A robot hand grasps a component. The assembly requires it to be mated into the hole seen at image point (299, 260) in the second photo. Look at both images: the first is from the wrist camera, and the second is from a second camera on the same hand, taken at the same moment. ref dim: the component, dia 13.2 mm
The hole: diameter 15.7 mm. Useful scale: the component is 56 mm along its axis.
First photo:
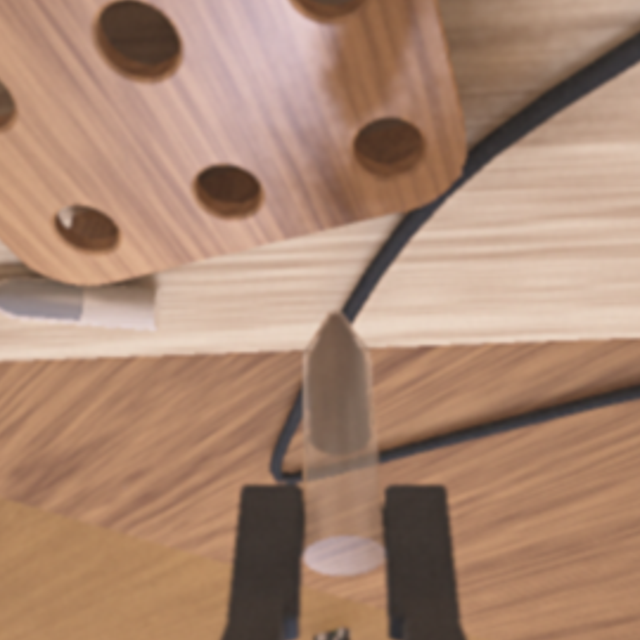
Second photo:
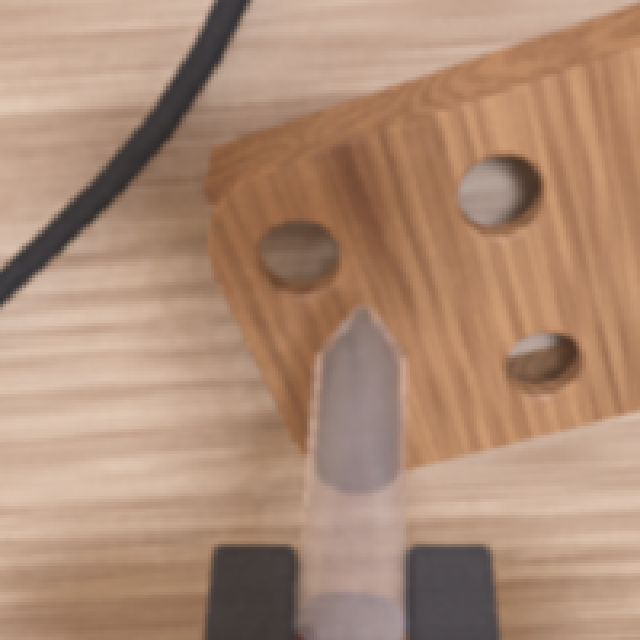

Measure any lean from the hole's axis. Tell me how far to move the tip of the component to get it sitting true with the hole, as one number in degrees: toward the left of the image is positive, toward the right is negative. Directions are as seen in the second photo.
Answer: 2°

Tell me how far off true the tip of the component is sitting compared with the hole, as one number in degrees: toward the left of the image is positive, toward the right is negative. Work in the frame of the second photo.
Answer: -2°

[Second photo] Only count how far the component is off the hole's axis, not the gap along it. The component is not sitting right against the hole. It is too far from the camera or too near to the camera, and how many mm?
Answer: Too near to the camera, by 11.7 mm.

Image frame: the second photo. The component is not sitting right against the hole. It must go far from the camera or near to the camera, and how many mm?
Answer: Far from the camera, by 11.7 mm.

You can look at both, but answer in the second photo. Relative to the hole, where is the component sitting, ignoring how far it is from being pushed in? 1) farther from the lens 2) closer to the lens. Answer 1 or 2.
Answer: 2

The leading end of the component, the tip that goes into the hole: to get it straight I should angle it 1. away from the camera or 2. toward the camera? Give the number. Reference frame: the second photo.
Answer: 1

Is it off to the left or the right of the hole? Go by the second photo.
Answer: right

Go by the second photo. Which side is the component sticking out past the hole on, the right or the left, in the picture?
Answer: right

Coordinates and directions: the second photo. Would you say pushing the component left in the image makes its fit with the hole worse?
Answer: No
